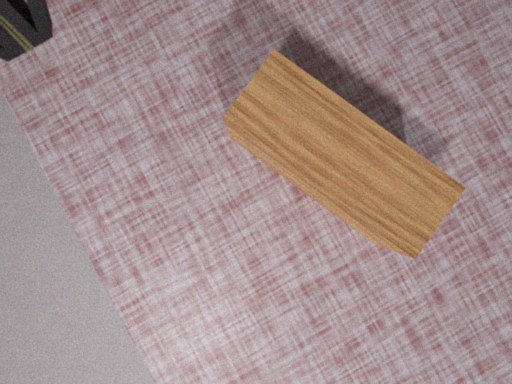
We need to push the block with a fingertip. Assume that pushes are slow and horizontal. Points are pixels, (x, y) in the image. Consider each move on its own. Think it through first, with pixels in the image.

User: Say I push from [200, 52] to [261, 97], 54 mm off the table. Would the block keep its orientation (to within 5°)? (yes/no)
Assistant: Center of mass: [331, 159]
The line of the push goes through the center of mass.
That leaves almost no lever to turn it.
Answer: yes

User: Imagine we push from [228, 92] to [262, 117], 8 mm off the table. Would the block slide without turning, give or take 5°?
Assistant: Center of mass: [331, 159]
The line of the push goes through the center of mass.
That leaves almost no lever to turn it.
Answer: Yes
